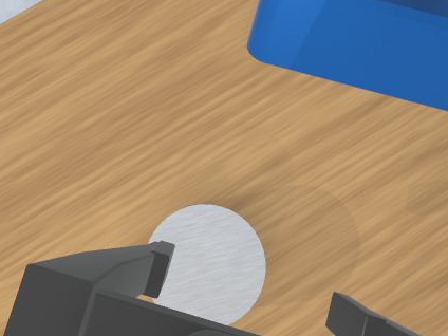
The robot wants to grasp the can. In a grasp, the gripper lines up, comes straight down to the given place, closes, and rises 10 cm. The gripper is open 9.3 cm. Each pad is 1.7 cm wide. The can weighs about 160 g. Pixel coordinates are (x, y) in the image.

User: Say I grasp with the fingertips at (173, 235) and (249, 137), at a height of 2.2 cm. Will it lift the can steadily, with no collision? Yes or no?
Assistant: No
